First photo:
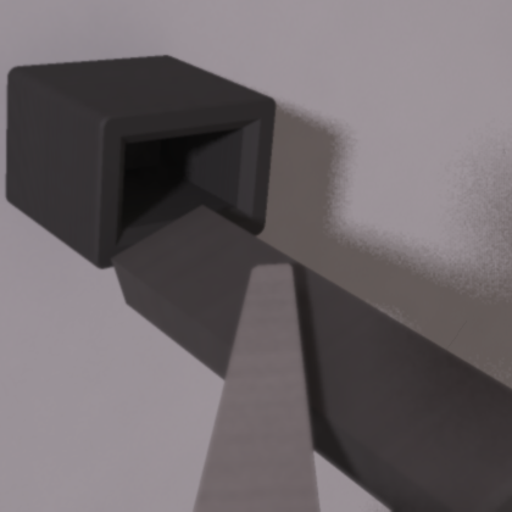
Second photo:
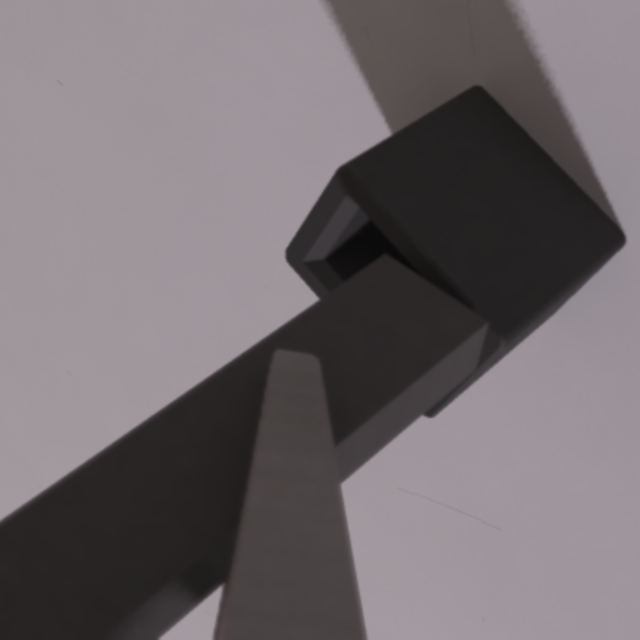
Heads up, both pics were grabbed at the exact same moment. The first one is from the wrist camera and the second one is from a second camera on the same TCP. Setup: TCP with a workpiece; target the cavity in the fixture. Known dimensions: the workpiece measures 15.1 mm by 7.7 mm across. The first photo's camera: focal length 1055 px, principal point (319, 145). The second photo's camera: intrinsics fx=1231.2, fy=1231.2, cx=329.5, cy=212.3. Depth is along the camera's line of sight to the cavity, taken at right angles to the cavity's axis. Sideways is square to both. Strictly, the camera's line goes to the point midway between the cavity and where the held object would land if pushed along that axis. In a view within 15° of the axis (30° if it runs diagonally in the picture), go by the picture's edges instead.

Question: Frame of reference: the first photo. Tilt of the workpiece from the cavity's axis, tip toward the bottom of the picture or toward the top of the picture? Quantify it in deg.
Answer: Up, 1 deg

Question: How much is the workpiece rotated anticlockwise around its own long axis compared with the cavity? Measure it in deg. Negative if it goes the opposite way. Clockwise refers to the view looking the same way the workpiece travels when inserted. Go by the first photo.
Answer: 20

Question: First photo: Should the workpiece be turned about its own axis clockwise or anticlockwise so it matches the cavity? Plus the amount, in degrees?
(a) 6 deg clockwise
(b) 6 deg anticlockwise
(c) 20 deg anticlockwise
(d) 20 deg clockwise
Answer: d

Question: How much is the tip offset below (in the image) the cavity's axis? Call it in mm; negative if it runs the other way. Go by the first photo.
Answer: 10.5

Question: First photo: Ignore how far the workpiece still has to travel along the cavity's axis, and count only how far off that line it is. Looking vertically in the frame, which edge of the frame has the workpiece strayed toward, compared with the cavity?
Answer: The bottom edge
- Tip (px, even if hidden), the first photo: (161, 251)
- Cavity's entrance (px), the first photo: (190, 180)
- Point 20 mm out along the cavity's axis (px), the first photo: (278, 229)
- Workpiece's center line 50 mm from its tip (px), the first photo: (418, 426)
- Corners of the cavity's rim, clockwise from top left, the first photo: (131, 147), (250, 130), (243, 211), (127, 234)
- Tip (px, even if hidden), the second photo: (434, 307)
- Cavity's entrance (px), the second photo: (385, 297)
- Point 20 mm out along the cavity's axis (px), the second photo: (274, 378)
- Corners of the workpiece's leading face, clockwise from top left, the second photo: (395, 260), (485, 319), (475, 356), (387, 296)
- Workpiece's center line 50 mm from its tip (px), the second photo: (103, 562)
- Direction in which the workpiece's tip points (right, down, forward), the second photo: [0.66, -0.41, 0.63]
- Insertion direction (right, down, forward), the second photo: [0.66, -0.42, 0.62]
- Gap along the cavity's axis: 2.5 mm
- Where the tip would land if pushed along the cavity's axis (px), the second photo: (447, 297)
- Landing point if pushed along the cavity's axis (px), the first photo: (151, 245)

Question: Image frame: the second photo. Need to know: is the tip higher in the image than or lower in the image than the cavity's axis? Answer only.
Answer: Lower
